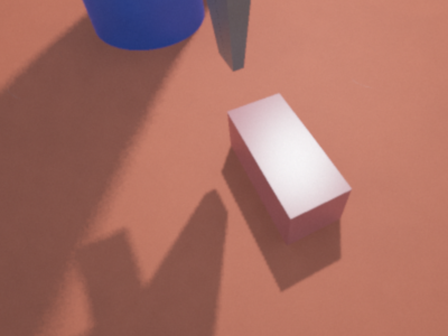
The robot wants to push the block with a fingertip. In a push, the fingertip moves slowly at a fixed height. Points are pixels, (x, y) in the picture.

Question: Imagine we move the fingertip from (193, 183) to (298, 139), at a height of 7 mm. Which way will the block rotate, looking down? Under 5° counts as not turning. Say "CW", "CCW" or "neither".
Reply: CW
